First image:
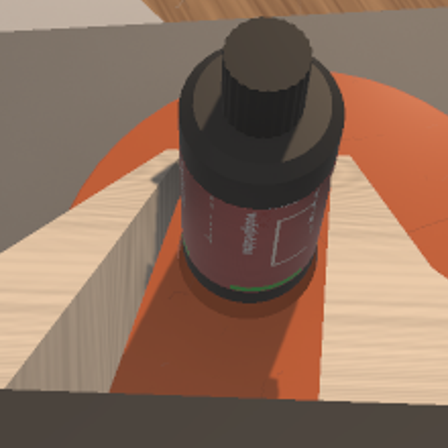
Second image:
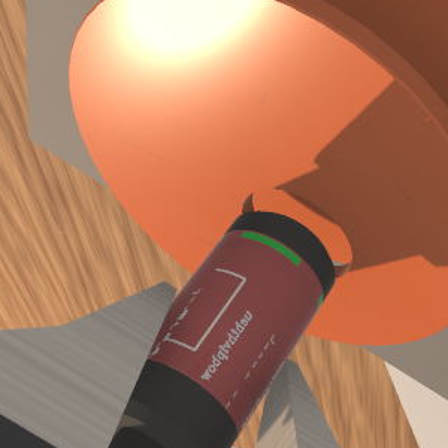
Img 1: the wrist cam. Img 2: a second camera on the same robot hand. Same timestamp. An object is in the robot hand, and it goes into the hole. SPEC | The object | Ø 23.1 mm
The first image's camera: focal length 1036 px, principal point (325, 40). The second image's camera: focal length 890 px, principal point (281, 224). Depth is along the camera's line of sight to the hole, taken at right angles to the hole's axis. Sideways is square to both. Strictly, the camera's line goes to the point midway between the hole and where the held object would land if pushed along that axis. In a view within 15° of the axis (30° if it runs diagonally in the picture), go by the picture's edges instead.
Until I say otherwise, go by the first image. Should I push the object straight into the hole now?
Yes. It's lined up and straight, so push it straight in.
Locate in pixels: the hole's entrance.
(248, 250)
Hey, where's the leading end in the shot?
(249, 243)
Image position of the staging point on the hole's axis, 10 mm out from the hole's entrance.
(250, 227)
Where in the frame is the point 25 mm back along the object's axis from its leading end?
(255, 179)
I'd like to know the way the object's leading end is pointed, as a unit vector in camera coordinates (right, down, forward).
[-0.10, 0.56, 0.82]
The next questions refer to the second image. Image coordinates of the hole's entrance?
(295, 236)
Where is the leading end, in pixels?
(287, 247)
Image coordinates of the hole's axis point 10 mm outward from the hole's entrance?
(271, 271)
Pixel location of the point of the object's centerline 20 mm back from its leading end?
(235, 322)
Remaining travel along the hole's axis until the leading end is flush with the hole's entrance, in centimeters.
0.34 cm
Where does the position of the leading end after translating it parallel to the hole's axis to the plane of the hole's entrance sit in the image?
(296, 236)
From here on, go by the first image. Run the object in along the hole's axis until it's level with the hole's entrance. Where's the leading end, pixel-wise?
(248, 251)
